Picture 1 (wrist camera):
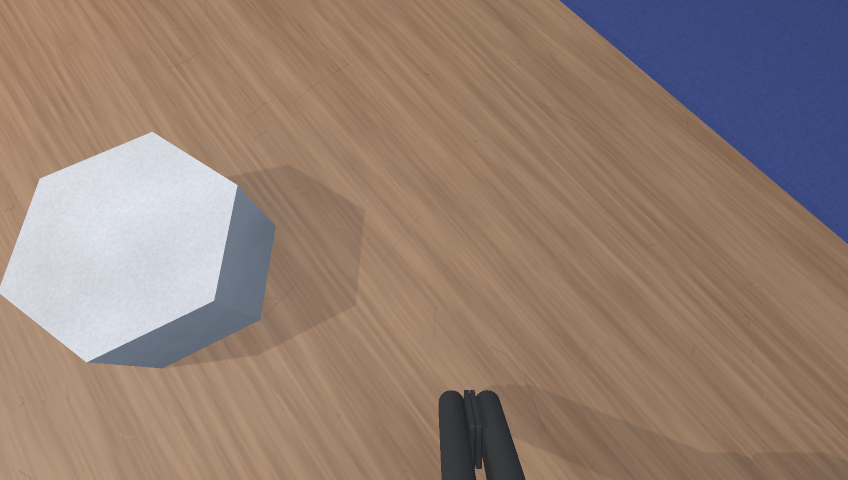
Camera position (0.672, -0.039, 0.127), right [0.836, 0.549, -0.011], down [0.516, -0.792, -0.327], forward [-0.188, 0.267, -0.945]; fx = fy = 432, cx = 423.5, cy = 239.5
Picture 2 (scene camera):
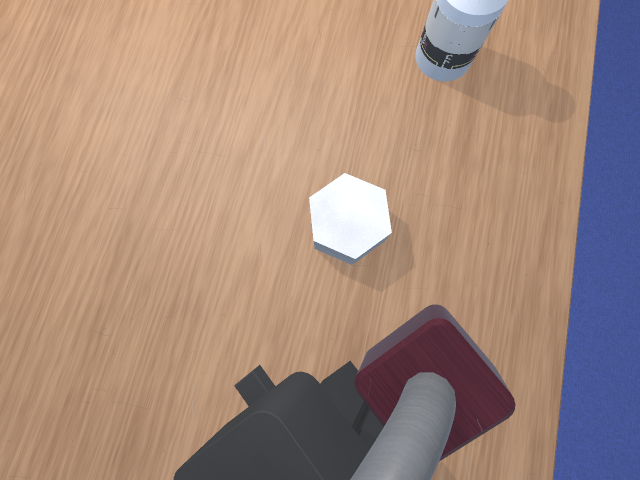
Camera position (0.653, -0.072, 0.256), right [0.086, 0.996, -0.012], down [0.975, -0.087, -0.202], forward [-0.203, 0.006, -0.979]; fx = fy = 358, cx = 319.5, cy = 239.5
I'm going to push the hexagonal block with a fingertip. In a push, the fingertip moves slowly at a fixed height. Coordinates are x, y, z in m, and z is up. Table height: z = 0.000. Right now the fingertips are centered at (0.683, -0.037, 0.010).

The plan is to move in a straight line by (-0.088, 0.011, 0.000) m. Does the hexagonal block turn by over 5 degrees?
Yes

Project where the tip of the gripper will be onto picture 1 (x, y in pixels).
(235, 199)
